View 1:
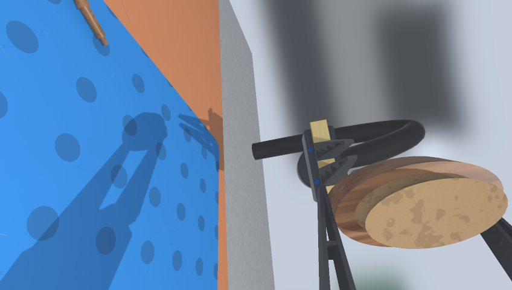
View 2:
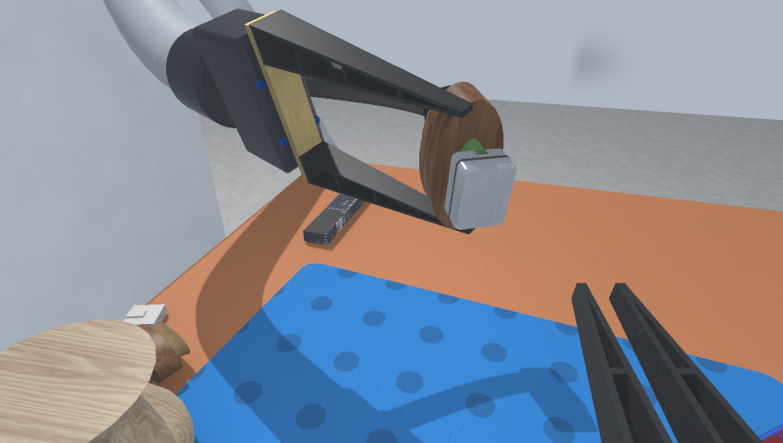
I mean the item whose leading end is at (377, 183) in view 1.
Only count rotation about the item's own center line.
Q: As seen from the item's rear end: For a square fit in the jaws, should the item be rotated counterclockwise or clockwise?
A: clockwise

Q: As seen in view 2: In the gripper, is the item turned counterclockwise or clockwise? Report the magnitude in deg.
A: 12° clockwise

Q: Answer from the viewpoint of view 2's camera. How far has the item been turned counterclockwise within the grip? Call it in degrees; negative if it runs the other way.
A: -12

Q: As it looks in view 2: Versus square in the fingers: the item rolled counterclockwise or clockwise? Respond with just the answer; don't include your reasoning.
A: clockwise

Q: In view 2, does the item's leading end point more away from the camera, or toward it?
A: toward
